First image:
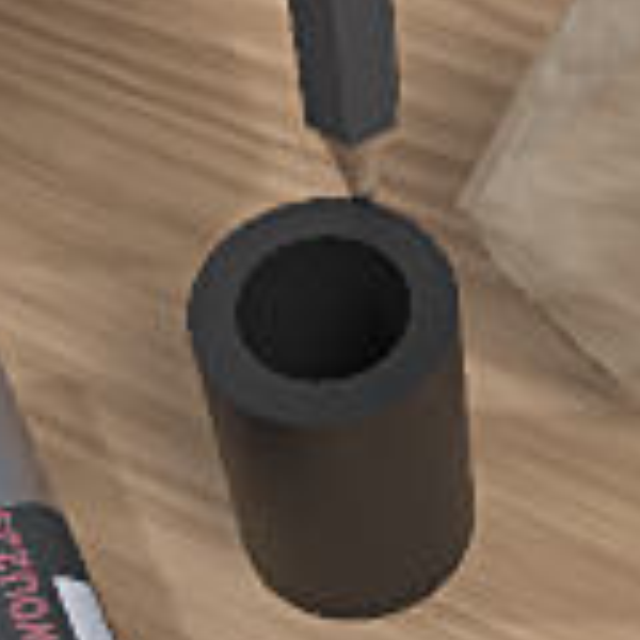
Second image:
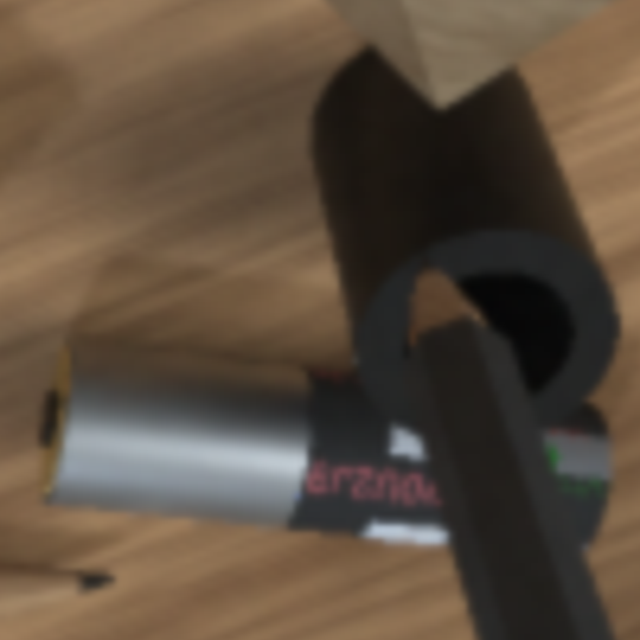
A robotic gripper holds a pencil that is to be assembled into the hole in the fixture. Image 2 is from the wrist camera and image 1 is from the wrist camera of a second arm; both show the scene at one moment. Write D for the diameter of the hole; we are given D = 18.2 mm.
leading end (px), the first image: (363, 206)
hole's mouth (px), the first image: (323, 307)
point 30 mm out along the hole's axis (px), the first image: (293, 127)
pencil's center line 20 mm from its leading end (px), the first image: (351, 89)
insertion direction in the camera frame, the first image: [0.02, 0.53, 0.85]
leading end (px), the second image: (423, 260)
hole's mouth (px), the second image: (490, 342)
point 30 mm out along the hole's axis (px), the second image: (548, 528)
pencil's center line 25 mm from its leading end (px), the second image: (471, 408)
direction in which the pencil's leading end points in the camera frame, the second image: [-0.26, -0.56, 0.78]
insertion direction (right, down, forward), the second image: [-0.24, -0.57, 0.79]
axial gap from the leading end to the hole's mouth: 0 mm
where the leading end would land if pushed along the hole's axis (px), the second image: (423, 260)
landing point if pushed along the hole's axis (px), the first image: (364, 207)
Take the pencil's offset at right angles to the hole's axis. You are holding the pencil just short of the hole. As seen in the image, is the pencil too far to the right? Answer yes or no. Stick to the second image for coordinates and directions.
No
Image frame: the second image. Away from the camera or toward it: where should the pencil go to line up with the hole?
Away from it
